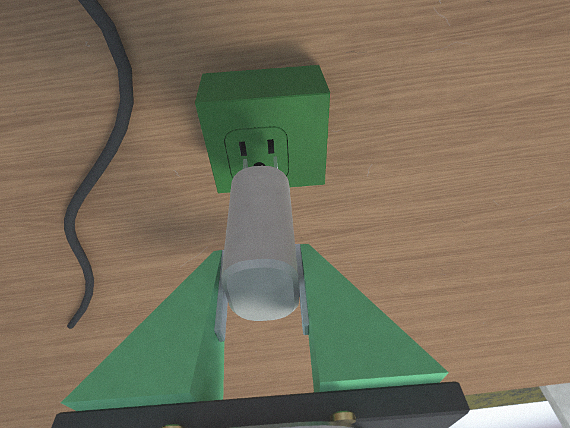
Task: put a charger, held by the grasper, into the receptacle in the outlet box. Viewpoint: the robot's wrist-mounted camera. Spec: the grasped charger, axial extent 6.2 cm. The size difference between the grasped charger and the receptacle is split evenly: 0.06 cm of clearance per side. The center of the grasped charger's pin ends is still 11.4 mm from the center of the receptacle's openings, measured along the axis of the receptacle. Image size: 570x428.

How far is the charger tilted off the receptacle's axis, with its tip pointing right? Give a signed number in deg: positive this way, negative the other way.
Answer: 1

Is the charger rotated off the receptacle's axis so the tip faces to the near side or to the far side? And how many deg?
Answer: 1° to the far side

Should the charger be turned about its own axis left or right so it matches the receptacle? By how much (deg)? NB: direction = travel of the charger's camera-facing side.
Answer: 1° right

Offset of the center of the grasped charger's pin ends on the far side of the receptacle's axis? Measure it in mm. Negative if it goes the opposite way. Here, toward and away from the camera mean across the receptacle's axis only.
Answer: 0.4

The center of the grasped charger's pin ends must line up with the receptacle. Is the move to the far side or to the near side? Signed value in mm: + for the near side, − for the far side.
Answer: 0.4

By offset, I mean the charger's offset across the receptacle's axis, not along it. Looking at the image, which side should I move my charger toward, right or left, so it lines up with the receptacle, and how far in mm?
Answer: Left, 1.5 mm
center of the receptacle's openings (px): [258, 157]
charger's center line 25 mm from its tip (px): [262, 211]
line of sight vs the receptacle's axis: 35°
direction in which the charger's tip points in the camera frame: [-0.05, -0.69, 0.72]
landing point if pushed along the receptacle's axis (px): [261, 157]
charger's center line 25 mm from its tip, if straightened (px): [263, 212]
